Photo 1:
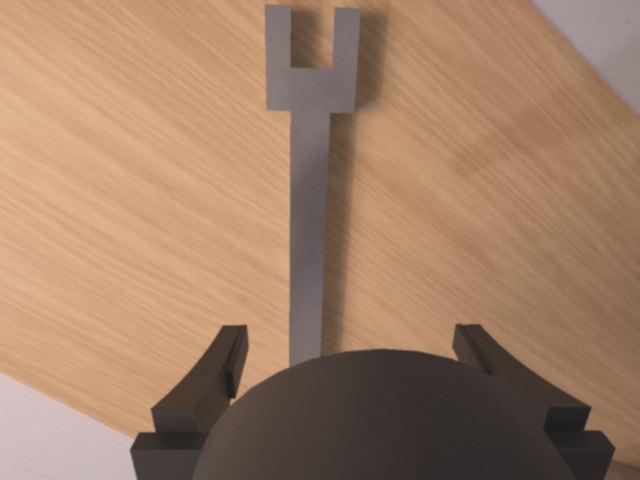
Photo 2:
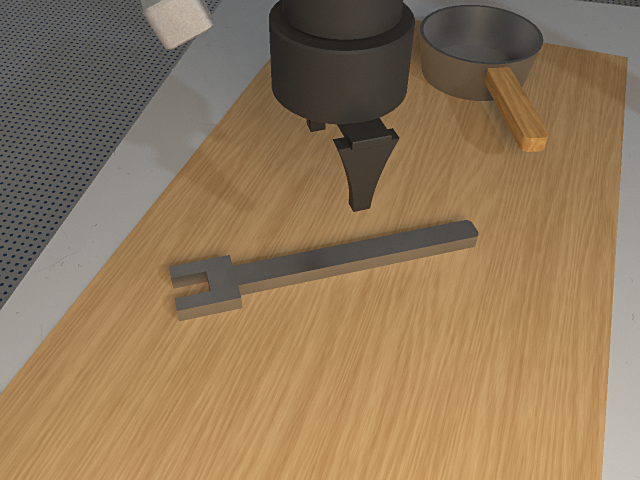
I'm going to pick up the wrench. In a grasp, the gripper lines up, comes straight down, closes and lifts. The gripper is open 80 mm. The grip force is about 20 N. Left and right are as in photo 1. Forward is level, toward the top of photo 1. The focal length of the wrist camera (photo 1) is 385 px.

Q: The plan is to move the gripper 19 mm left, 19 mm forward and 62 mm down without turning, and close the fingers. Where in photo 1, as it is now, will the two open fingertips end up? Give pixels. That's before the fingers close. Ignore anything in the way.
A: (230, 234) and (383, 234)

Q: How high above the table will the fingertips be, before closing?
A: 19 mm

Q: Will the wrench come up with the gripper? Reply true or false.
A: false

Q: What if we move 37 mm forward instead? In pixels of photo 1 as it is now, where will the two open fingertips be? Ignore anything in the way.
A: (241, 247) and (466, 246)

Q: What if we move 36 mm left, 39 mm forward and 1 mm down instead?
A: (139, 243) and (364, 243)

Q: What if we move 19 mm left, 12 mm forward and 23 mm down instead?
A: (211, 281) and (395, 281)

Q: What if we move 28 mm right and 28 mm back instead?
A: (319, 391) and (510, 391)

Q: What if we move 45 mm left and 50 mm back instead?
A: (153, 431) and (336, 431)

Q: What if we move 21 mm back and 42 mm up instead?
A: (230, 475) and (489, 474)

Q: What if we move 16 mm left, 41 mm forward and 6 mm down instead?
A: (200, 233) and (419, 233)
